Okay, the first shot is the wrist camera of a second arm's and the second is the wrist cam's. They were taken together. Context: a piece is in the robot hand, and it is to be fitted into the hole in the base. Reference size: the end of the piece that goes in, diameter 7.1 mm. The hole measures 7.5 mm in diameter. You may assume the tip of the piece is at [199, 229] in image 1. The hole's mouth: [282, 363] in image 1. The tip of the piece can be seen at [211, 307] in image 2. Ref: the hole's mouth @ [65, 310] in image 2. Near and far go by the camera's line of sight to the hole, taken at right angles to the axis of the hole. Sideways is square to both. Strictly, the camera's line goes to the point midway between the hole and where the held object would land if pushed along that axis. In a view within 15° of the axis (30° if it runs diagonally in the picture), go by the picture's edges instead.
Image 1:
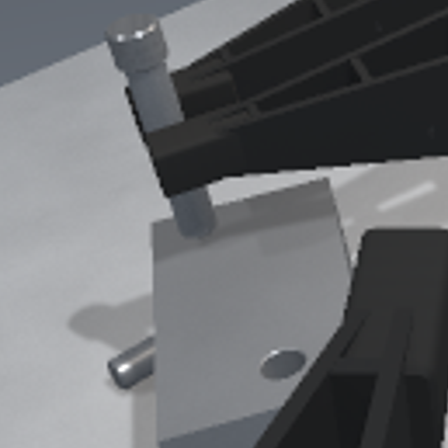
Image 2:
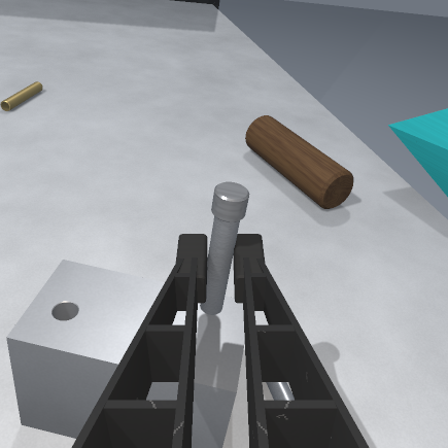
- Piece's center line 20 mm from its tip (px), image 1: [169, 138]
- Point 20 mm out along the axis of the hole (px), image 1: [252, 267]
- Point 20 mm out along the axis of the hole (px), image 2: [62, 260]
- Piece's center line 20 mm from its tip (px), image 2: [219, 258]
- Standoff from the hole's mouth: 0.003 m
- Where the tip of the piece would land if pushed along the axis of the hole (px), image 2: [209, 315]
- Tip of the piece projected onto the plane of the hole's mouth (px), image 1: [204, 243]

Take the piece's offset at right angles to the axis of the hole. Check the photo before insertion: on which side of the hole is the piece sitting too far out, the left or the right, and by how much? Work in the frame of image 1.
The left, 6 mm

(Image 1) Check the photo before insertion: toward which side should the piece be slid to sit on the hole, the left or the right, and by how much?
The right, 6 mm
